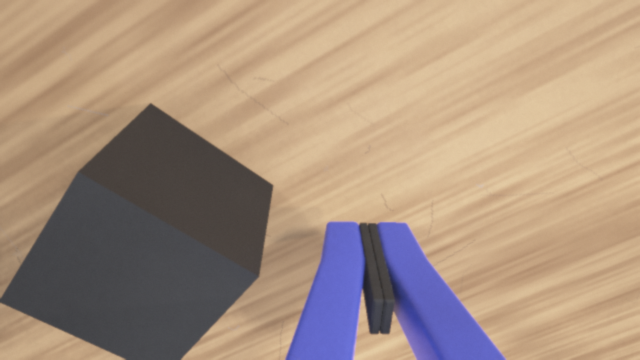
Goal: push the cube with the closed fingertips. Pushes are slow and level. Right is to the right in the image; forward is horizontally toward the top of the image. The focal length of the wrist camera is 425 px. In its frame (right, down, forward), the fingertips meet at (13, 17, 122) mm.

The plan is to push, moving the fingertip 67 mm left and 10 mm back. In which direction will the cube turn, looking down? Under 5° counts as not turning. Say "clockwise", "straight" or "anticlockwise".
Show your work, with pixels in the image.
The push goes from (366, 237) to (138, 267).
In the image, it goes mostly left.
The center of mass is at (157, 234). Projected to the push's height, it's at (163, 222).
The push's line passes below the center of mass.
Pushing left, below the center of mass, turns it clockwise.
Answer: clockwise
